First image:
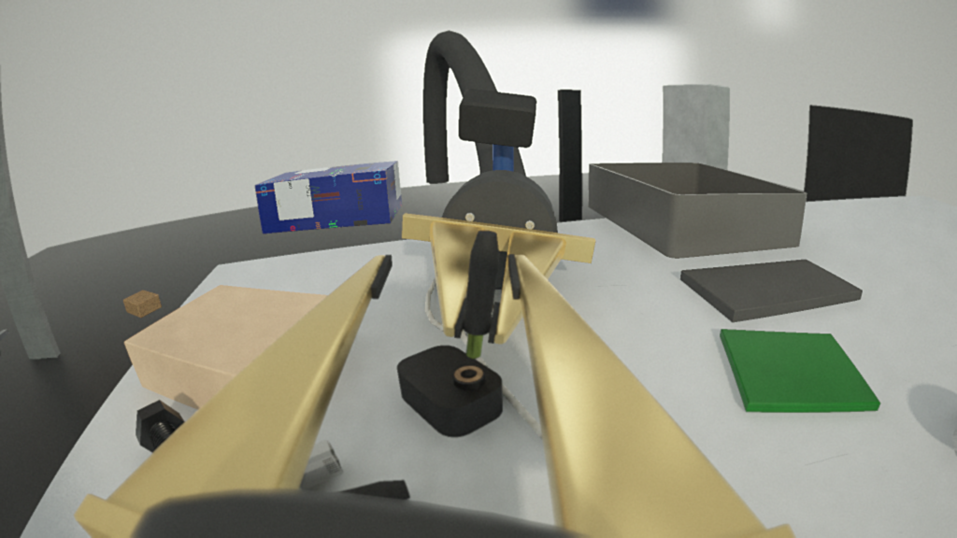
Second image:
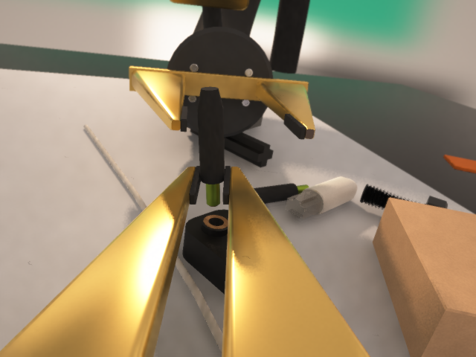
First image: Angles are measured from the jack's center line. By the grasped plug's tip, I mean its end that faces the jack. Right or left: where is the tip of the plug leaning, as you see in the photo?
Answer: left

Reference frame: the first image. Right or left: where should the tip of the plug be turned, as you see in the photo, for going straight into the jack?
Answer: right

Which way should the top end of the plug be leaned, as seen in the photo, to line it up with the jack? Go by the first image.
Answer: Left

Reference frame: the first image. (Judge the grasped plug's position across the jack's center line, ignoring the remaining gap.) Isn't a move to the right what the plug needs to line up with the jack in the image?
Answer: No

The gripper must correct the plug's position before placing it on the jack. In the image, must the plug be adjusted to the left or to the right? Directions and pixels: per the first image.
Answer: To the left

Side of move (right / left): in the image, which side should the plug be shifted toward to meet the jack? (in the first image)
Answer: Left
